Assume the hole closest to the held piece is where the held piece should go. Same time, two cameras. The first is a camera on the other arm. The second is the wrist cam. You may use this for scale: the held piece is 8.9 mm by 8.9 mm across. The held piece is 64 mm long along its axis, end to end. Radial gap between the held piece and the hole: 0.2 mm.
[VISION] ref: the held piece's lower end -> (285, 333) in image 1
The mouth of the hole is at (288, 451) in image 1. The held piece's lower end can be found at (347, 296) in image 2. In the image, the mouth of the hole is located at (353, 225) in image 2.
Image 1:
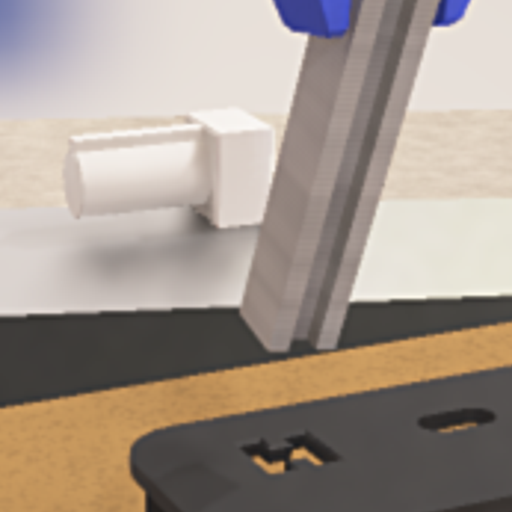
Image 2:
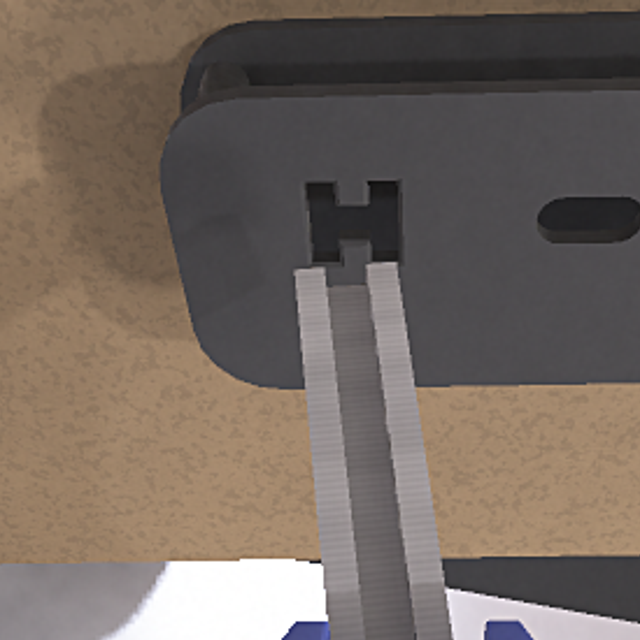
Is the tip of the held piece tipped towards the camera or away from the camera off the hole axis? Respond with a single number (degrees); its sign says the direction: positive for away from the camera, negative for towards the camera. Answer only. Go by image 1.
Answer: 8
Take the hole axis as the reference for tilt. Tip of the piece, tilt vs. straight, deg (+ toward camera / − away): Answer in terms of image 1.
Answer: -8°
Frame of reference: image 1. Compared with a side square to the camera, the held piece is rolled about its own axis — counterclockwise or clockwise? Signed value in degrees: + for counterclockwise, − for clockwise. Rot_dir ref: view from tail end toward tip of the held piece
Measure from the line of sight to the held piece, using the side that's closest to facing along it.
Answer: 32
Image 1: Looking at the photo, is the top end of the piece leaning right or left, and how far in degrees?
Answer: Right, 12°
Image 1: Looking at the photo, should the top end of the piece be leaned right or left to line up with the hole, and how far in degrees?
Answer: Left, 12°
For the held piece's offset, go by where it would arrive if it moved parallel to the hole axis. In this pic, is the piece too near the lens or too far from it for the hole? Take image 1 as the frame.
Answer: Too far
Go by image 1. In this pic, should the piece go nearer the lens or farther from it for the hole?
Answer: Nearer
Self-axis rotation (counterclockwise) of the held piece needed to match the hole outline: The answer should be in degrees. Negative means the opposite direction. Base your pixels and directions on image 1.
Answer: 1
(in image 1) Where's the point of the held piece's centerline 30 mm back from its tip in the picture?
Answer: (352, 90)
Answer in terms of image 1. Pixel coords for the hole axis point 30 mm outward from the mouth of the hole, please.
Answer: (298, 208)
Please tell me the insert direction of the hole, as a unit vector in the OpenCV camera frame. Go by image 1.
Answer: [0.02, 0.86, 0.51]
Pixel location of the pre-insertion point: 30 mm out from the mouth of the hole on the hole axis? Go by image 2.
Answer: (341, 430)
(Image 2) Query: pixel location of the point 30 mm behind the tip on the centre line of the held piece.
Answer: (383, 594)
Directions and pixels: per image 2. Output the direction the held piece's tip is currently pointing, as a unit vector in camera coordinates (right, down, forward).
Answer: [-0.12, -0.89, 0.44]
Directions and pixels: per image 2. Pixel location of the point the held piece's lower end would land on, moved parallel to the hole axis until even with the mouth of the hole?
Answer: (352, 208)
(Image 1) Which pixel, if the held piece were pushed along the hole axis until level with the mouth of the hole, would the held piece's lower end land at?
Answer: (281, 445)
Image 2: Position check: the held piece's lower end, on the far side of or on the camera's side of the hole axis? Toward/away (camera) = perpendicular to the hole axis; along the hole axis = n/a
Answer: camera's side
